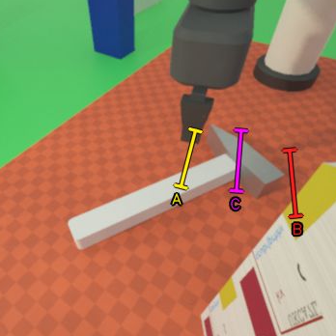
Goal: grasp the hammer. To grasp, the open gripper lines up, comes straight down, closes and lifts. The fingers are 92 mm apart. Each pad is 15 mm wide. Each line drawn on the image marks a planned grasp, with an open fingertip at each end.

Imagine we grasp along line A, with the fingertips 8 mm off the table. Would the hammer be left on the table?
Yes.
